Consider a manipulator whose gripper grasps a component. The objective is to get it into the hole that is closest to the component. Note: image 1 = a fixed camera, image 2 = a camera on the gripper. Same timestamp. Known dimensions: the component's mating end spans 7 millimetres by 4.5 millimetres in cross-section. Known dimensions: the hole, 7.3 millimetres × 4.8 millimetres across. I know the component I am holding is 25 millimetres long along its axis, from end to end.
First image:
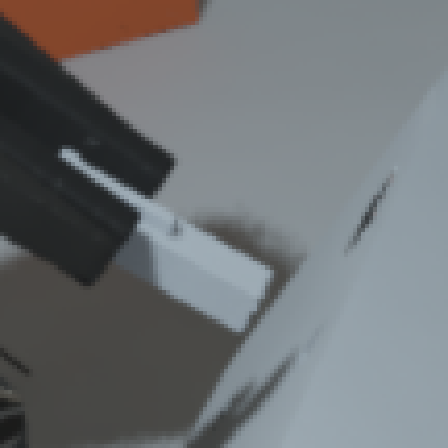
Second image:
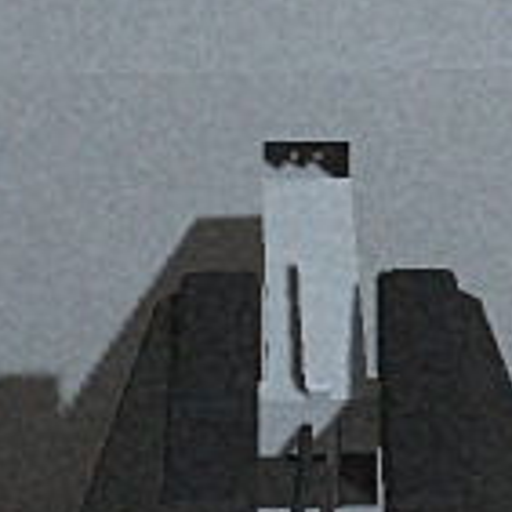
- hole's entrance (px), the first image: (306, 349)
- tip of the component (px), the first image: (258, 302)
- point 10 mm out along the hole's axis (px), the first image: (227, 296)
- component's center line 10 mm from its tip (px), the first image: (174, 255)
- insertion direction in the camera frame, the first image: [0.81, 0.56, 0.18]
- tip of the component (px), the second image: (306, 199)
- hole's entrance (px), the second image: (306, 166)
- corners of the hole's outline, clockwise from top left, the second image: (262, 142), (349, 141), (349, 189), (263, 191)
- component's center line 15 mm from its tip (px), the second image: (314, 326)
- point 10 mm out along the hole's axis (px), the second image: (307, 236)
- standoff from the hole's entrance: 7 mm
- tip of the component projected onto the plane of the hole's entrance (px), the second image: (305, 151)
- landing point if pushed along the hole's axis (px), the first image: (313, 339)

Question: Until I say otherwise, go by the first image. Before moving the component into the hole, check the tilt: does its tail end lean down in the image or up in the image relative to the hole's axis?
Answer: down

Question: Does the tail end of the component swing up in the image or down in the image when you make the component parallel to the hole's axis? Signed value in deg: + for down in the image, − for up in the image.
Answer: -4

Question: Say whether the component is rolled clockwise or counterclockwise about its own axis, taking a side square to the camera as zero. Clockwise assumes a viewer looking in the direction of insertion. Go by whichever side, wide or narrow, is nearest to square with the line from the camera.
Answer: clockwise

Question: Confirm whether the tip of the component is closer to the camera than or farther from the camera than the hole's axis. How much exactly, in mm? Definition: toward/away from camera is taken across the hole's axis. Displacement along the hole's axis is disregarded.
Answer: 1 mm closer

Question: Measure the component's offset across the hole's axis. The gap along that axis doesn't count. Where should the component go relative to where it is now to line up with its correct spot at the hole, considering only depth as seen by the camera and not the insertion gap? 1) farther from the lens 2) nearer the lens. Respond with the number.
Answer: 1

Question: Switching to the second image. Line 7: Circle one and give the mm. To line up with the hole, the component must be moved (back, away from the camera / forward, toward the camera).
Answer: Back, away from the camera, 1 mm

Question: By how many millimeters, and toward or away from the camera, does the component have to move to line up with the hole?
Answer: 1 mm away from the camera.
